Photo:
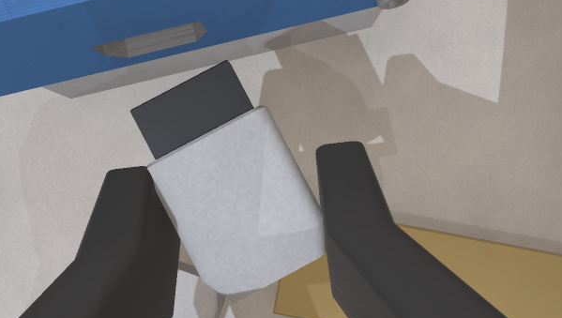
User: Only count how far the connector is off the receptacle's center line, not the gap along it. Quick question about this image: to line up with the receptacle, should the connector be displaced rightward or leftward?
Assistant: It should be displaced leftward.
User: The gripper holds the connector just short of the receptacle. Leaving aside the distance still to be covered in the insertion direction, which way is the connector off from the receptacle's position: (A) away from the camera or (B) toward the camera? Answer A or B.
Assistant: B
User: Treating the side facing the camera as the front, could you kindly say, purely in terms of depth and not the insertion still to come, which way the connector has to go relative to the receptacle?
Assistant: Toward the back
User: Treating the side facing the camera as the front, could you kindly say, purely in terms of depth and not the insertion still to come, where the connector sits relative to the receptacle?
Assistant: In front of it
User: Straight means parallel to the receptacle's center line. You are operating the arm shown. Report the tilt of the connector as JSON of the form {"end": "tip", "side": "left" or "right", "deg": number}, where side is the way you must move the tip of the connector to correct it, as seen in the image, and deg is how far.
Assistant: {"end": "tip", "side": "right", "deg": 16}
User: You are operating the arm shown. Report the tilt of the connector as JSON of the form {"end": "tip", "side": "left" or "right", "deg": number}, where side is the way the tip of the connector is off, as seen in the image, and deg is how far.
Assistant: {"end": "tip", "side": "left", "deg": 16}
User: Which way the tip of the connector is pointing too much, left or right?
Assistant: It points too much to the left.
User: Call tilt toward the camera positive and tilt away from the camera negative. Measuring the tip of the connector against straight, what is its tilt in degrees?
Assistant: +6°
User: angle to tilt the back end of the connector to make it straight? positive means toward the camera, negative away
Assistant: +6°
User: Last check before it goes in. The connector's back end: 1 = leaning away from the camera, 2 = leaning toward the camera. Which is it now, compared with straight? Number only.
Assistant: 1
